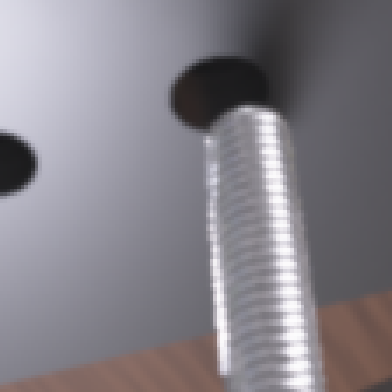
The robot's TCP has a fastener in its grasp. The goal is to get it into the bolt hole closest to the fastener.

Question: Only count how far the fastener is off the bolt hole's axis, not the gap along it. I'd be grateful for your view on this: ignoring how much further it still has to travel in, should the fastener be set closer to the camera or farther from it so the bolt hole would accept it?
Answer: closer

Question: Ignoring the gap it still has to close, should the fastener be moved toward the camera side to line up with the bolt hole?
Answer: Yes

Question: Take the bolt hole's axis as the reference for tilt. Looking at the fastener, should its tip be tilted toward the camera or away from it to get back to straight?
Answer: toward

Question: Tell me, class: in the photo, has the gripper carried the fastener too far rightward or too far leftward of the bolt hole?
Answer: It has carried it too far rightward.
